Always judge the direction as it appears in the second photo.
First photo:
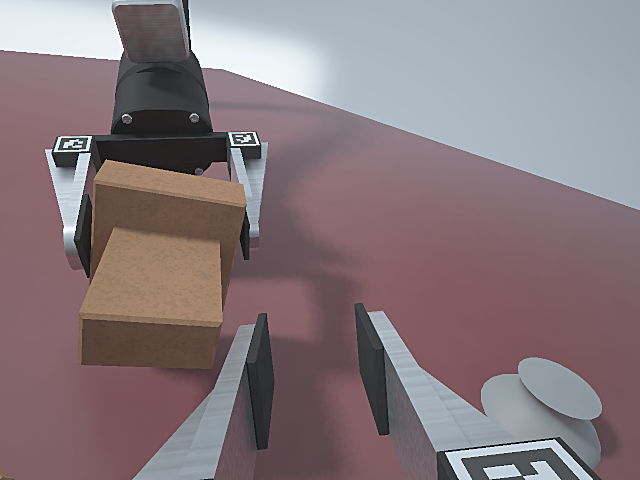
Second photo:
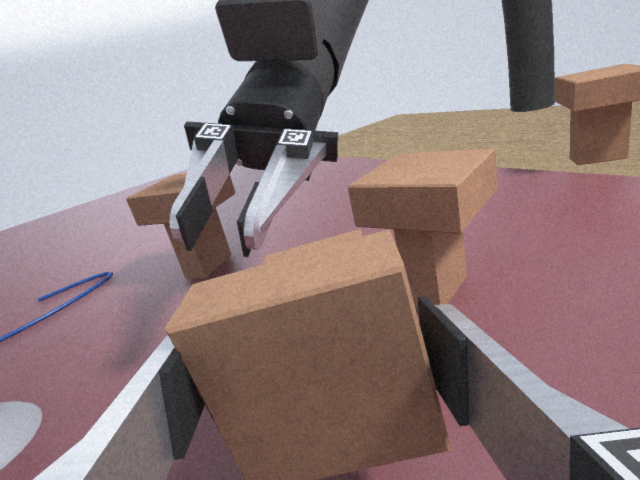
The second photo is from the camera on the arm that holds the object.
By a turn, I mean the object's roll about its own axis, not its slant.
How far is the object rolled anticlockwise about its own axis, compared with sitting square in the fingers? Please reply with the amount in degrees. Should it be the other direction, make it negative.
13
